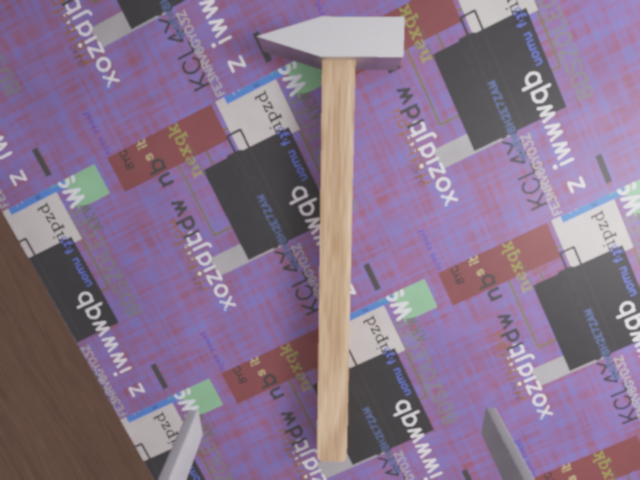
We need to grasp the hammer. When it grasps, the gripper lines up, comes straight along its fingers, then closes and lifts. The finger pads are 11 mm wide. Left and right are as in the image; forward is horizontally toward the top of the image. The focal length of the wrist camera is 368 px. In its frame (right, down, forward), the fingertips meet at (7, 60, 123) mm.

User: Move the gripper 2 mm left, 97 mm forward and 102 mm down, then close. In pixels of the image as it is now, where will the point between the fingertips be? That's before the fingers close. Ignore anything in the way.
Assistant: (331, 159)

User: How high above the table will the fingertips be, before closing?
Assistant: 25 mm

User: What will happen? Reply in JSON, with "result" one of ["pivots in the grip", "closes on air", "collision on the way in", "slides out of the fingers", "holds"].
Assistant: {"result": "closes on air"}
